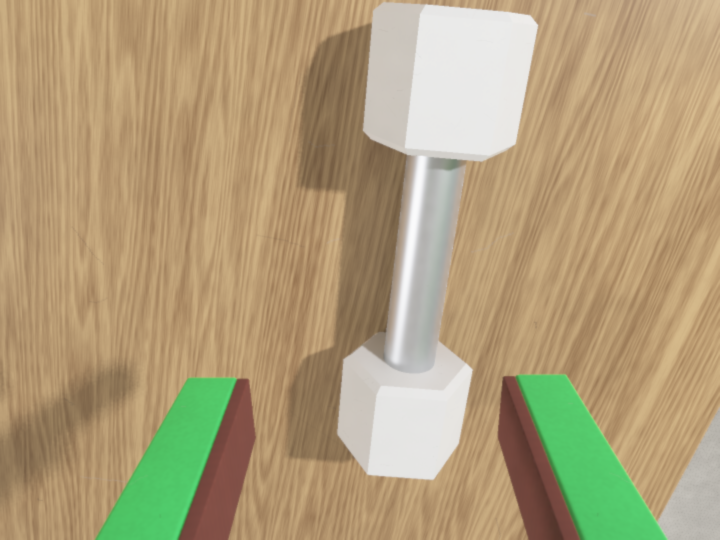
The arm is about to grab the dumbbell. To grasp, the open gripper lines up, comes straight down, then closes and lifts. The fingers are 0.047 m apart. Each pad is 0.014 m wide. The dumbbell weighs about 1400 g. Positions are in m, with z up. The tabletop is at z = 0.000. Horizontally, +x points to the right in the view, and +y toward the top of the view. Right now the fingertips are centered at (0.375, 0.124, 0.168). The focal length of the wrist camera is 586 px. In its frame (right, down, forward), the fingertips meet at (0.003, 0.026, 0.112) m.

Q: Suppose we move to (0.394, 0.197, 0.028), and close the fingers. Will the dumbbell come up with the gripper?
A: No.

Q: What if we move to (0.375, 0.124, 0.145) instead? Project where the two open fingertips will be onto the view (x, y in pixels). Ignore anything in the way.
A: (272, 344) and (478, 342)

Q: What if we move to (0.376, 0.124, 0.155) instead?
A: (270, 368) and (491, 366)
